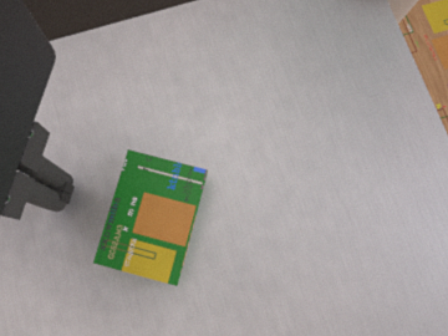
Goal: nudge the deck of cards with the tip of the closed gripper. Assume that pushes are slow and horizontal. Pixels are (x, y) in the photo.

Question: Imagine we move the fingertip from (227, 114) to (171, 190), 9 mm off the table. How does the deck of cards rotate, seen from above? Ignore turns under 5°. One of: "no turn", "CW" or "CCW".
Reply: no turn
